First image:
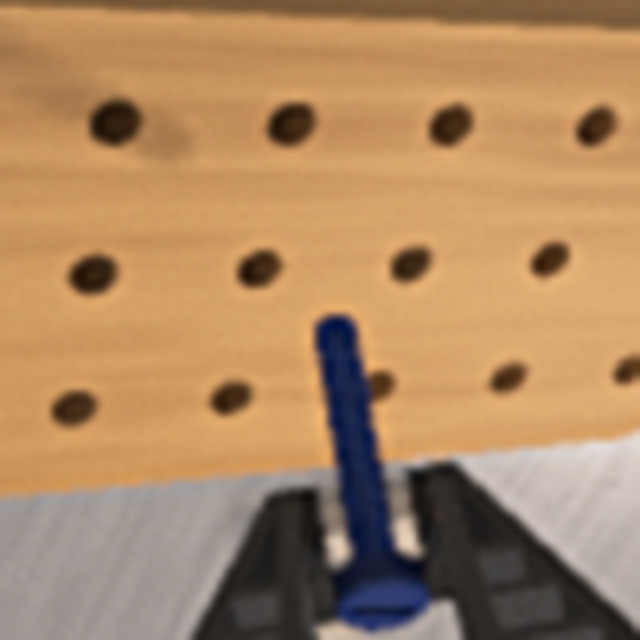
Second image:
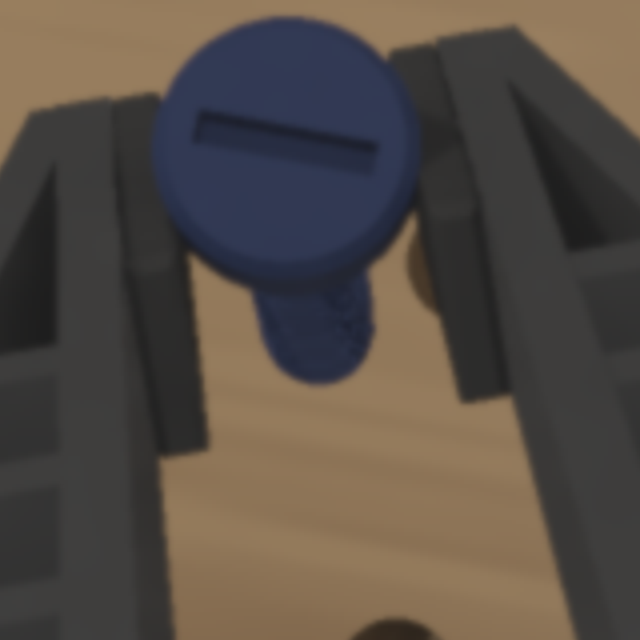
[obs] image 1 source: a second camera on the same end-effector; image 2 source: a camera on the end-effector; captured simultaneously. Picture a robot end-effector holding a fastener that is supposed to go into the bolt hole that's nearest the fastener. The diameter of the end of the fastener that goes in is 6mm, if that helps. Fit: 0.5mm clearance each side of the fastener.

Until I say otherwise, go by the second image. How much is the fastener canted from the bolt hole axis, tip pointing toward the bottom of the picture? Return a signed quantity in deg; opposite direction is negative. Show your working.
Tip at (318, 330)
30 mm back along its center line: (296, 202)
If it were straight, that would be at (165, 328)
The difference has a component of 126.0 px toward the top of the picture
At about 22.56 px/mm, that's 126.0 / 22.56 = 5.6 mm
Its rear end leans asin(5.6 / 30) = 11° that way, so its tip points toward the bottom of the picture
So: 11
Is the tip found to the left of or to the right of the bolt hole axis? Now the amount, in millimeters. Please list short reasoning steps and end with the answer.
Tip at (318, 330), bolt hole at (466, 262)
Gap along the axis ≈ 19.0 mm
Pushed straight in, it lands at (395, 332)
Its miss has a component of 71.2 px to the left
Scale that way ≈ 17.38 px/mm
Offset = 71.2 / 17.38 = 4.1 mm
So: 4.1 mm left
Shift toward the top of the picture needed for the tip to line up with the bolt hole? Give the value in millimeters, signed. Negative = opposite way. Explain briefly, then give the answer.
Tip at (318, 330), bolt hole at (466, 262)
Gap along the axis ≈ 19.0 mm
Pushed straight in, it lands at (395, 332)
Its miss has a component of 69.8 px toward the bottom of the picture
Scale that way ≈ 17.96 px/mm
Offset = 69.8 / 17.96 = 3.9 mm
So: 3.9
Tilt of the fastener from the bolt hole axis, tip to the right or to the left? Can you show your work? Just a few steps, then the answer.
Tip at (318, 330)
30 mm back along its center line: (296, 202)
If it were straight, that would be at (165, 328)
The difference has a component of 123.7 px to the right
At about 21.62 px/mm, that's 123.7 / 21.62 = 5.7 mm
Its rear end leans asin(5.7 / 30) = 11° that way, so its tip points to the left
So: left
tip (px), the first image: (334, 326)
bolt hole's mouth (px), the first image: (259, 269)
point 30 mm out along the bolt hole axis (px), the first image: (331, 410)
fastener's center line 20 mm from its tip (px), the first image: (356, 453)
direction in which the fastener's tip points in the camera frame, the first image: [-0.15, -0.77, 0.62]
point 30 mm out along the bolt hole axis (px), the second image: (348, 250)
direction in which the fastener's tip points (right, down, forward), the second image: [0.03, 0.35, 0.94]
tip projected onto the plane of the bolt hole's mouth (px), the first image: (288, 242)
